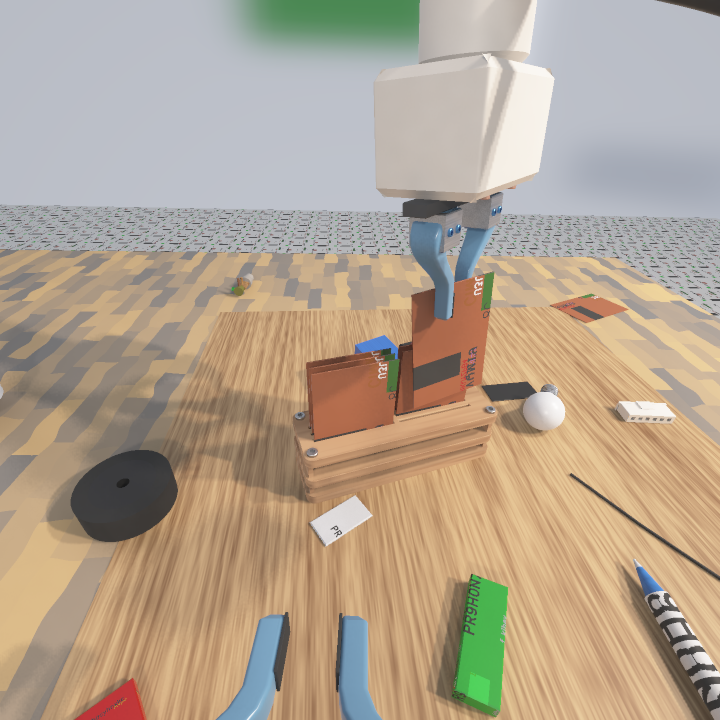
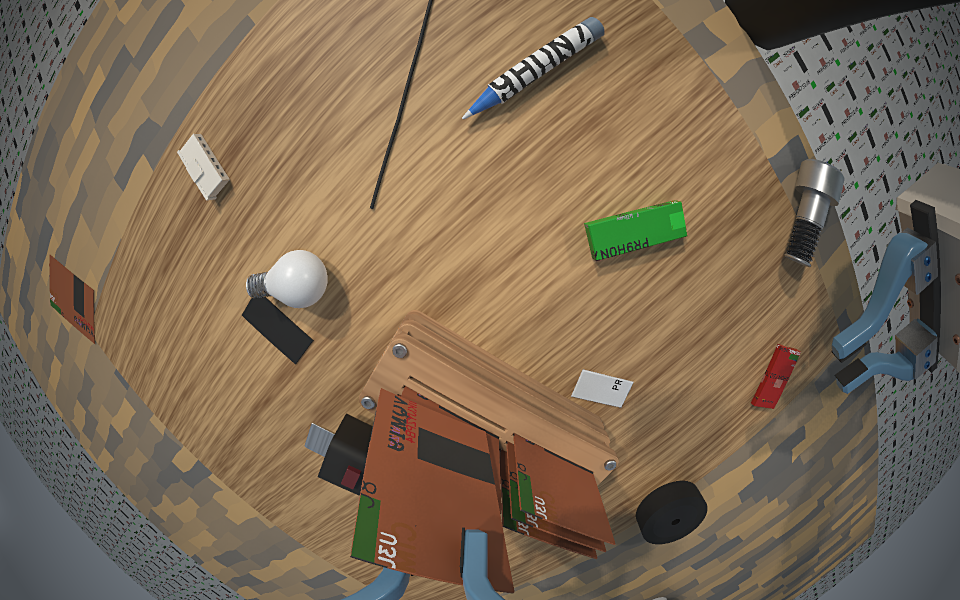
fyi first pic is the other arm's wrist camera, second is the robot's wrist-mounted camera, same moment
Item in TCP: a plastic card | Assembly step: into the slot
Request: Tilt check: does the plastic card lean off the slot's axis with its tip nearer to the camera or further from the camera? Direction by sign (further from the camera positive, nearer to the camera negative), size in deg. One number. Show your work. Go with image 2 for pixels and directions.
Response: If it were straight, the plastic card would be seen about 34° from end-on
It's seen about 37° from end-on
Its rear end leans 37 - 34 = 3° further from the camera, so its tip points nearer to the camera
So: -3
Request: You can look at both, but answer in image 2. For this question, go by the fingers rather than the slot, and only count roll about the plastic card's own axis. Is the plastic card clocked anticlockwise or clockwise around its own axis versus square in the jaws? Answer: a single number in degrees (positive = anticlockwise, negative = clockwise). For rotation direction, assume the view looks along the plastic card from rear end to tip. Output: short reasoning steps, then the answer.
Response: Across its tip, its midline runs from (383, 389) to (482, 430)
Square in the fingers, that would run from (379, 413) to (490, 408)
So it's rolled about 31° clockwise
So: -31
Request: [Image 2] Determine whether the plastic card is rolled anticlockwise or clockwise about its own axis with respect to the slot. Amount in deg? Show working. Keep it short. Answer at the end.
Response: Across its tip, its midline runs from (383, 389) to (482, 430)
Matched to the slot, that would run from (384, 388) to (481, 432)
So it's rolled about 2° anticlockwise
So: Anticlockwise, 2 degrees
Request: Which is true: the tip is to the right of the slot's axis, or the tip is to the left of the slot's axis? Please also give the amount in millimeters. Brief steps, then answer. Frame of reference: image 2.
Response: Tip at (434, 411), slot at (458, 406)
Gap along the axis ≈ 10.2 mm
Pushed straight in, it lands at (437, 400)
Its miss has a component of 22.4 px to the left
Scale that way ≈ 2.08 px/mm
Offset = 22.4 / 2.08 = 10.8 mm
So: Left, 10.8 mm
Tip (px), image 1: (448, 395)
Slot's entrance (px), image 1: (435, 412)
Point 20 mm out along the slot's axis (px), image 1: (439, 389)
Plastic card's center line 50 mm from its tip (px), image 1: (451, 335)
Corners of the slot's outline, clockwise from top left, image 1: (400, 419), (467, 404), (468, 405), (401, 421)
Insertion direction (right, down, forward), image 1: [-0.03, 0.83, 0.56]
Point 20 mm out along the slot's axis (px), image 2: (456, 430)
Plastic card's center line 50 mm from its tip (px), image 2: (435, 494)
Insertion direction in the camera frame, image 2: [0.02, -0.30, 0.95]
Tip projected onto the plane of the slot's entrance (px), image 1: (445, 406)
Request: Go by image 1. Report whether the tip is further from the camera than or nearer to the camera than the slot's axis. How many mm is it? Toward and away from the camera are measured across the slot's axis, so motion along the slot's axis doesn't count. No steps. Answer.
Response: Further, 8.6 mm
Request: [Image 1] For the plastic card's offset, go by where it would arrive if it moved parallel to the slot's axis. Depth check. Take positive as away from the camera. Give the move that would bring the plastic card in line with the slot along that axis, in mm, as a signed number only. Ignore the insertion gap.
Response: -8.6
